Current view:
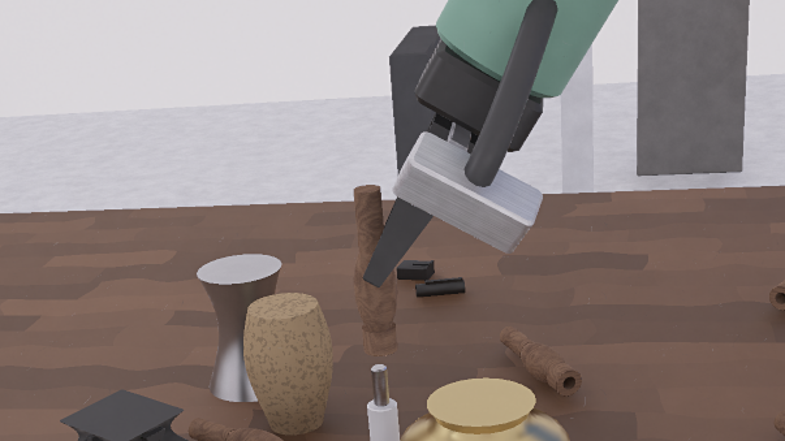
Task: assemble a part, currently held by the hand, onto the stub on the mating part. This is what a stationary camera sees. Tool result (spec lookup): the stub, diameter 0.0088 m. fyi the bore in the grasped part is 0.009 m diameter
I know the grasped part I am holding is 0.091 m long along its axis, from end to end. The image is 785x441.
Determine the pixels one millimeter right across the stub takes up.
1.8

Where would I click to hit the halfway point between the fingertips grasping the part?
(374,272)

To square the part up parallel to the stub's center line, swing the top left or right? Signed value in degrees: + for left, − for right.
0.0

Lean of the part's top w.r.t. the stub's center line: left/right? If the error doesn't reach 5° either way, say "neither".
neither

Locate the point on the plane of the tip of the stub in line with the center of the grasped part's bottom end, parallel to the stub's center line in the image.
(382,367)

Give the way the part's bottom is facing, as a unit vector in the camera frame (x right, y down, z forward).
[0.10, 0.91, 0.41]

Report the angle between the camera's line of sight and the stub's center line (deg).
65.5°

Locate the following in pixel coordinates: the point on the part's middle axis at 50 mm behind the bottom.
(373,263)

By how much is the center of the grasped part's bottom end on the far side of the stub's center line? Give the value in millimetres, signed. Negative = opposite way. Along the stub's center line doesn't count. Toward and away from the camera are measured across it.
-1.2

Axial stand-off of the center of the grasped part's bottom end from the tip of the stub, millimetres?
10.8 mm

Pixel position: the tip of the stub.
(378,367)

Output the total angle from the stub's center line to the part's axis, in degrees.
0.0°
